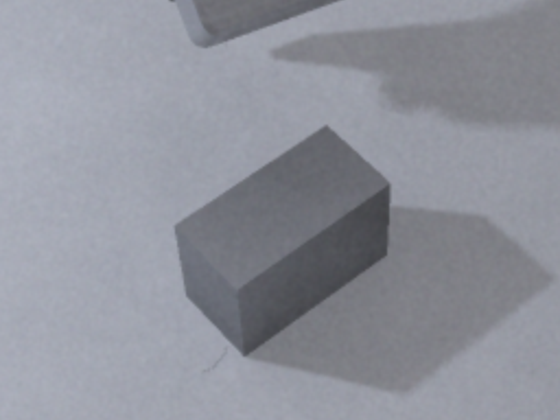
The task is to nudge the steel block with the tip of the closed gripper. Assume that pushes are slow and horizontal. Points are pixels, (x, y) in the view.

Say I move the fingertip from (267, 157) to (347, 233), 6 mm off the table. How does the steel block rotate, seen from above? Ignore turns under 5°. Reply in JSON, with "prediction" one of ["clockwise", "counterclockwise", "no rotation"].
{"prediction": "clockwise"}
